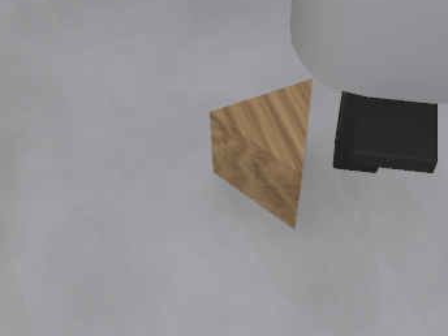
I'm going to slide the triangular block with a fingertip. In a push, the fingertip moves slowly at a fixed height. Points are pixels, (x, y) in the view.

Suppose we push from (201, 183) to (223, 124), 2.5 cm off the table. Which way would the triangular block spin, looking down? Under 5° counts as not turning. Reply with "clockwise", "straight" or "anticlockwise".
clockwise

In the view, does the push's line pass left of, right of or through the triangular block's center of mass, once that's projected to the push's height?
Left of it

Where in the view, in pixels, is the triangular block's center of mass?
(272, 152)

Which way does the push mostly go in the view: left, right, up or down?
up
